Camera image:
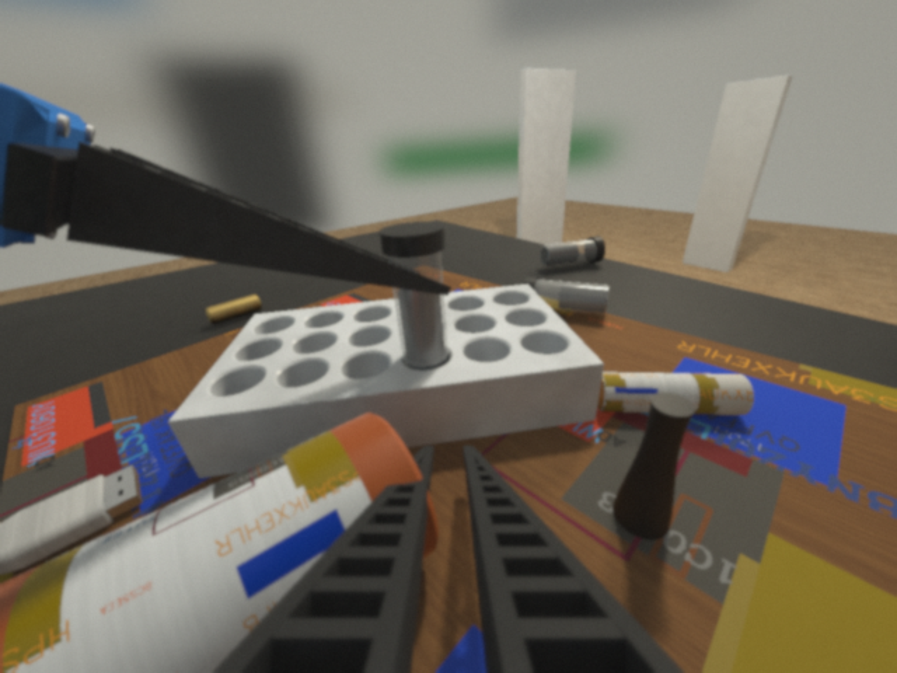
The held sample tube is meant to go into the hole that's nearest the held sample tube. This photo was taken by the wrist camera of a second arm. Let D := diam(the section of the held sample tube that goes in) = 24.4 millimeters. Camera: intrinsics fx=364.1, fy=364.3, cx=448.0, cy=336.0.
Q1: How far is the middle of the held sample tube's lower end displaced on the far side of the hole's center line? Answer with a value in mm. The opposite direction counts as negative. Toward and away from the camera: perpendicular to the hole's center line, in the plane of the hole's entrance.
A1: +0.3
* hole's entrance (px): (426, 355)
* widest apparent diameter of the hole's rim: 48 px
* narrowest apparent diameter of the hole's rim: 25 px
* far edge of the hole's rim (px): (425, 344)
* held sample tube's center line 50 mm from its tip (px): (415, 264)
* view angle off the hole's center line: 59°
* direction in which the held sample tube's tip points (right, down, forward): [0.07, 0.88, 0.47]
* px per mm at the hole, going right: 1.9
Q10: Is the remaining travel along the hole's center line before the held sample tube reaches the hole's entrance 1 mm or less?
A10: yes
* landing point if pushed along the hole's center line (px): (425, 355)
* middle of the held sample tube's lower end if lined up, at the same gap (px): (426, 355)
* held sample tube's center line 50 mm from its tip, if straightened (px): (415, 264)
